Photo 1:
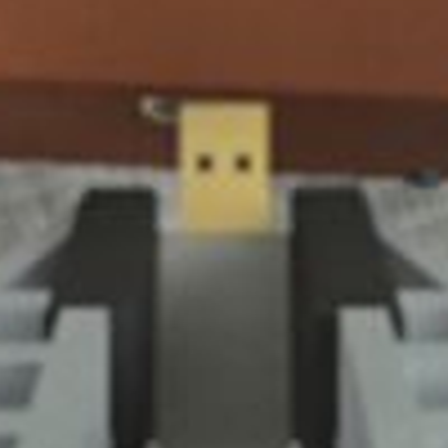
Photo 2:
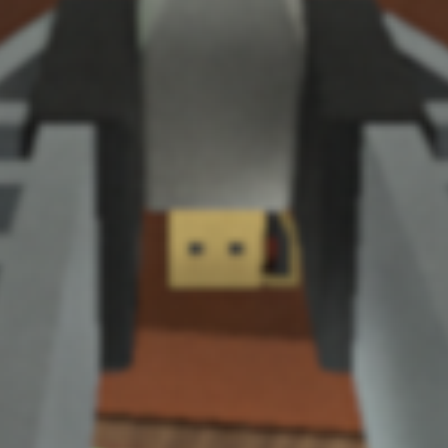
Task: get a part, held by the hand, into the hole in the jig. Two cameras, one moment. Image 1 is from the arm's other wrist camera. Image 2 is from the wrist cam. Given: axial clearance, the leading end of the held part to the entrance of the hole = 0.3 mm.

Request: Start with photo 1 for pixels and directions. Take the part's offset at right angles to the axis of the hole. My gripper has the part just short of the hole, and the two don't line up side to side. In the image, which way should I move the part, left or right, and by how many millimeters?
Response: Left, 2.8 mm
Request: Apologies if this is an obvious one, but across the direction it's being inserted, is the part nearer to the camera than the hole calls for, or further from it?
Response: nearer
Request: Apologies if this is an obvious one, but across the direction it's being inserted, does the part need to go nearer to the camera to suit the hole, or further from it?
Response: further
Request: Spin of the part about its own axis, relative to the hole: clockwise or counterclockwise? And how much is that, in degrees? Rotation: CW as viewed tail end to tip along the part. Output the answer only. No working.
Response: counterclockwise, 4°
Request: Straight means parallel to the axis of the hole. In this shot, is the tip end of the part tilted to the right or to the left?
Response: It's tilted to the left.
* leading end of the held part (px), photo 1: (224, 110)
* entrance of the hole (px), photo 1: (195, 110)
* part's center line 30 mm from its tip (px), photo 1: (224, 436)
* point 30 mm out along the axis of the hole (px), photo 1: (181, 430)
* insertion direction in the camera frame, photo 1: [0.04, -0.97, 0.23]
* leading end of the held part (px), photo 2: (214, 254)
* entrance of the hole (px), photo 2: (243, 240)
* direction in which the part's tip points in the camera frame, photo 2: [0.00, 0.72, 0.69]
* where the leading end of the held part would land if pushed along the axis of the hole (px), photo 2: (213, 256)
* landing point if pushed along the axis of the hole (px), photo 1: (224, 107)
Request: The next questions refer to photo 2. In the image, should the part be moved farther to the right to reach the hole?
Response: Yes
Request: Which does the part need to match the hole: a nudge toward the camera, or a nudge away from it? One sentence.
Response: It needs a nudge away from the camera.
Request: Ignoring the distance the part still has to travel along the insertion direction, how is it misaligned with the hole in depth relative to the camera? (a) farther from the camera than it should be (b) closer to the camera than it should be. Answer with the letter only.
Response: b
